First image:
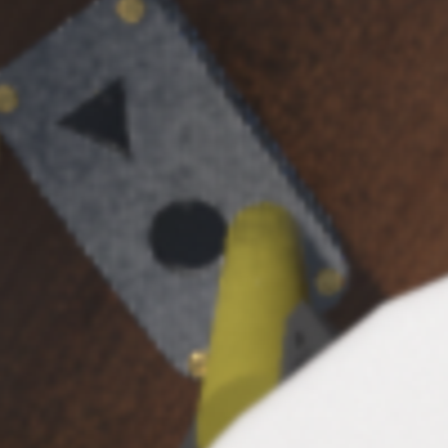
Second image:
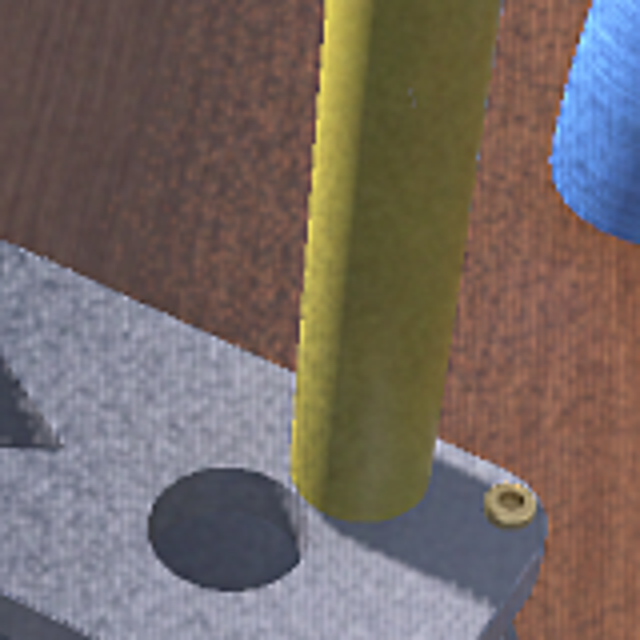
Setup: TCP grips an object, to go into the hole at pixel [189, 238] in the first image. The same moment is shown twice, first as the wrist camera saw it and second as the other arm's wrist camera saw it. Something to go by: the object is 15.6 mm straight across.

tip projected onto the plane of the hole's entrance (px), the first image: [265, 235]
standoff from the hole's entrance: 2 mm

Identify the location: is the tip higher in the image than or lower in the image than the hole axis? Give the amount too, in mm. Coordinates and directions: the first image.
higher, 1 mm
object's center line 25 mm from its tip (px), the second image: [379, 304]

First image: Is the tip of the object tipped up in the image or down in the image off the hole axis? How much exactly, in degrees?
0°
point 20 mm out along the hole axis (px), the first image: [181, 263]
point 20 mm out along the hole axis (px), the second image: [235, 401]
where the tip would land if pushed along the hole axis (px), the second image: [358, 481]
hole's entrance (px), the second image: [229, 528]

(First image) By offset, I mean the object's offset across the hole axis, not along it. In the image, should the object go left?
Yes

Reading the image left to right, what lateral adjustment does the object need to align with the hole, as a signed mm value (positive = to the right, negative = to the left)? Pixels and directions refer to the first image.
-16 mm
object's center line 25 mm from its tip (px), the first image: [264, 270]
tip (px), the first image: [264, 238]
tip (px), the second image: [360, 468]
